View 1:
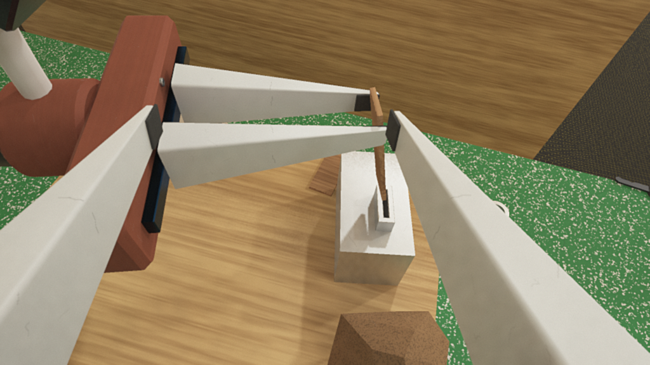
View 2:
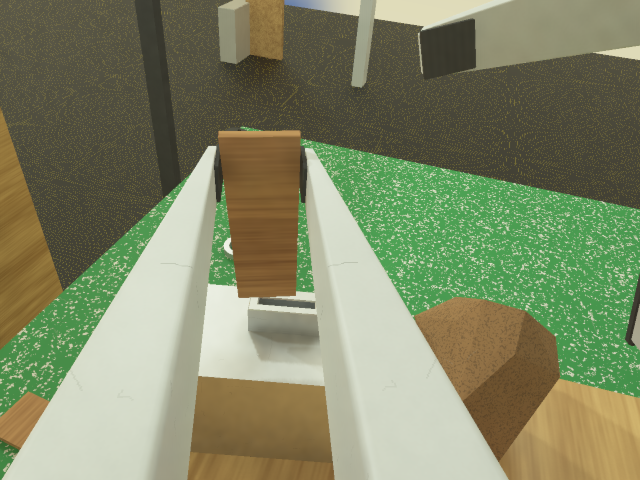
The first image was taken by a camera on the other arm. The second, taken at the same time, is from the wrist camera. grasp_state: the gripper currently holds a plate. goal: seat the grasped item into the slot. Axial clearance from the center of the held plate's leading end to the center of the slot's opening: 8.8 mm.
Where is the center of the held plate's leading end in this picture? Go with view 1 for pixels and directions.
[380, 187]
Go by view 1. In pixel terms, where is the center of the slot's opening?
[385, 203]
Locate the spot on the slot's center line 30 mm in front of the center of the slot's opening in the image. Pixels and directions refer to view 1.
[393, 179]
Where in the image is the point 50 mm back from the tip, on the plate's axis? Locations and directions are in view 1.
[378, 142]
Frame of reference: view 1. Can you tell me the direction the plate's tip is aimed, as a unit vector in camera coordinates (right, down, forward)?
[0.15, 0.59, 0.79]
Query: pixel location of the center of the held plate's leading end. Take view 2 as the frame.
[267, 294]
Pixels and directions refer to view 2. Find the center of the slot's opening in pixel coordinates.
[287, 302]
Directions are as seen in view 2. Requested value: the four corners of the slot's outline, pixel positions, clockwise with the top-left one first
[259, 297], [315, 301], [314, 308], [258, 303]
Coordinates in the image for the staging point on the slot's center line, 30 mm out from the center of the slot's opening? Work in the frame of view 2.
[289, 251]
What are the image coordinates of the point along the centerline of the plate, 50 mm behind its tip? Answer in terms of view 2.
[263, 214]
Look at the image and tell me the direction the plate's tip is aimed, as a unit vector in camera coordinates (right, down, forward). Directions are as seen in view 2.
[-0.06, 0.64, 0.76]
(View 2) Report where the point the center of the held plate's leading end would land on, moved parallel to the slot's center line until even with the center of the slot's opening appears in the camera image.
[267, 308]
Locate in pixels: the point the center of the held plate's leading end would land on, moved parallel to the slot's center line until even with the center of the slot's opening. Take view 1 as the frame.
[378, 193]
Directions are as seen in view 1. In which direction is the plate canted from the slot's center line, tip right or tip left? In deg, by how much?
right, 11°
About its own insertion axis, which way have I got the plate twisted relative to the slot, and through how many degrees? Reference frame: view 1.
Counterclockwise, through 8 degrees.
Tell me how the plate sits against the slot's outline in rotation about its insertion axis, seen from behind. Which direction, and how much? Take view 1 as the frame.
Counterclockwise, 8 degrees
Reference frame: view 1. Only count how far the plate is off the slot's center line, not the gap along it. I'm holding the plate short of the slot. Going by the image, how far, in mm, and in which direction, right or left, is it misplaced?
7 mm, left
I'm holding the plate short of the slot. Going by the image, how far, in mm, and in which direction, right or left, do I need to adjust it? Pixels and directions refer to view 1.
7 mm, right
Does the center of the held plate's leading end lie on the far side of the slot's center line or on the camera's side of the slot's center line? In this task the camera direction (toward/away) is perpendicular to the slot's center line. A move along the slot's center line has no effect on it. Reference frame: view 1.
far side
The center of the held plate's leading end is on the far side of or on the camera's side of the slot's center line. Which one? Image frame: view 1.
far side
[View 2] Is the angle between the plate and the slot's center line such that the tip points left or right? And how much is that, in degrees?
right, 1°
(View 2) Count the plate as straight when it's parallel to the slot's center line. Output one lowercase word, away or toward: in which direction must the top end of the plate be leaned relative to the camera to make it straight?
away
